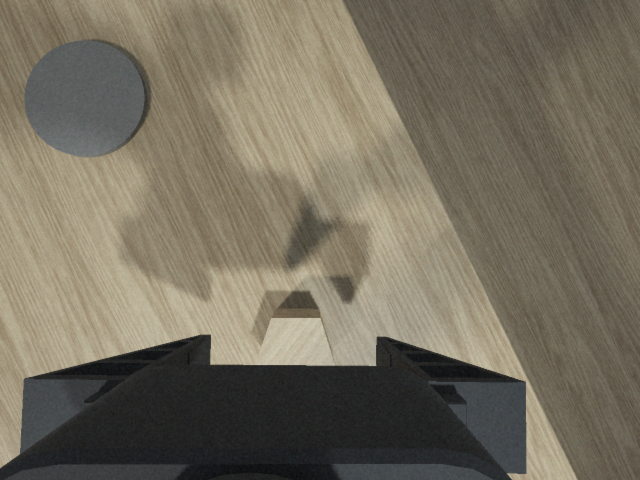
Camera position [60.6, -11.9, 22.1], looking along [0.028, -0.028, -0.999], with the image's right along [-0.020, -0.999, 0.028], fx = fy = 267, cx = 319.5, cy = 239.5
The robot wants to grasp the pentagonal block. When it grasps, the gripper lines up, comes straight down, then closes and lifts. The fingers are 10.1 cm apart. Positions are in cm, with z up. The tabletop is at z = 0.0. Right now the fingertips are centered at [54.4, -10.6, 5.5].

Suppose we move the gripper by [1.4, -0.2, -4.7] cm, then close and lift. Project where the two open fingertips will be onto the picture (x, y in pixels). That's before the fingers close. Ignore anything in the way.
[236, 307] and [364, 309]

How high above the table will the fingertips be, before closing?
0.8 cm

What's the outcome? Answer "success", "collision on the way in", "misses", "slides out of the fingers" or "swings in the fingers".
success

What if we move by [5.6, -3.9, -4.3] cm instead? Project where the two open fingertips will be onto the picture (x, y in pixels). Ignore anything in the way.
[282, 254] and [410, 256]

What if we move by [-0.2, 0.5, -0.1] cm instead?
[202, 352] and [367, 353]

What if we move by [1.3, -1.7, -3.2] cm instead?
[251, 313] and [388, 315]

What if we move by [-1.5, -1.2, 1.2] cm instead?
[224, 383] and [402, 384]
